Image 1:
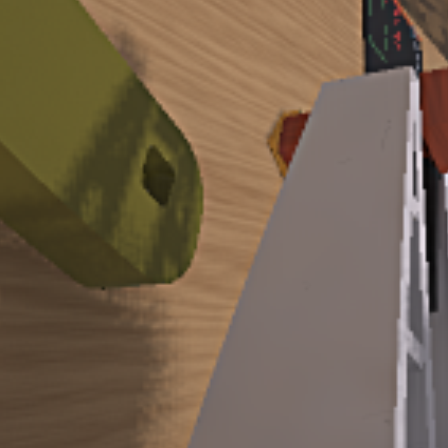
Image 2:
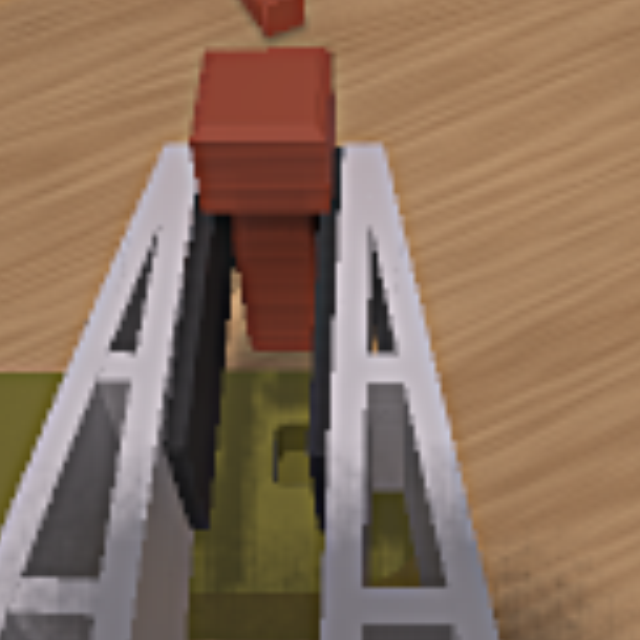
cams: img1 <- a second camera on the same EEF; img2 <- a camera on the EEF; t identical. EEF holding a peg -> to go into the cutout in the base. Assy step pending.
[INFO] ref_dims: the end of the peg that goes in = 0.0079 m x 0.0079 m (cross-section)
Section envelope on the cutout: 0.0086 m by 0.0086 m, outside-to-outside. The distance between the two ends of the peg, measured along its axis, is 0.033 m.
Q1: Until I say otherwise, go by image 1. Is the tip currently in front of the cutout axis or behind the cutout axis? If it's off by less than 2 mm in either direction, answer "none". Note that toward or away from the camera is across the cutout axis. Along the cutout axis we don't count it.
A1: none

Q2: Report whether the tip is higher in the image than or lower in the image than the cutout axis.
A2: Higher

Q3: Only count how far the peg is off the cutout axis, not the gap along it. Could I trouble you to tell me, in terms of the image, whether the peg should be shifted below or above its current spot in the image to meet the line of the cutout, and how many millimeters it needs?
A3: Below, 1 mm

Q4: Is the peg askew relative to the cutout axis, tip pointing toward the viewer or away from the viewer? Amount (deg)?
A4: 0°

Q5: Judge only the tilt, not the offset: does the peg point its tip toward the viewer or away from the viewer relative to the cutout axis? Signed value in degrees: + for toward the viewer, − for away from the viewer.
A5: 0

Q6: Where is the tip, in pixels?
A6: x=289, y=147

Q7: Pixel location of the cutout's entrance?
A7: x=159, y=176

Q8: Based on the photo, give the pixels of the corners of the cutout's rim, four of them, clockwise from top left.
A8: x=151, y=141, x=177, y=170, x=166, y=210, x=139, y=182

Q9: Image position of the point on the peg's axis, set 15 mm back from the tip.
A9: x=377, y=132

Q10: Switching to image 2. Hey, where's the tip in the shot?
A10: x=289, y=322

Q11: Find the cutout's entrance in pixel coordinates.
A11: x=309, y=453

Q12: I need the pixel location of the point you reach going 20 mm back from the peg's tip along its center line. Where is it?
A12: x=273, y=191

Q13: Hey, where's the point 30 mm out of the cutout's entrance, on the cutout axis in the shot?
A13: x=291, y=302

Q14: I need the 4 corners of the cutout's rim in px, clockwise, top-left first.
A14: x=274, y=422, x=346, y=421, x=346, y=484, x=272, y=485

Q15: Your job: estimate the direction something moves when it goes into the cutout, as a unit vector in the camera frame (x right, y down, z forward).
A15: [0.00, 0.64, 0.77]

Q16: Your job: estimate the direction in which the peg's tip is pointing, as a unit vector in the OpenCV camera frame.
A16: [0.00, 0.64, 0.77]

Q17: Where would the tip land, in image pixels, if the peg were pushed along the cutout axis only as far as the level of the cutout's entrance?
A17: x=305, y=447

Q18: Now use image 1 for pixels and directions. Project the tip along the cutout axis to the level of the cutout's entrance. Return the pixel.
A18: x=158, y=170
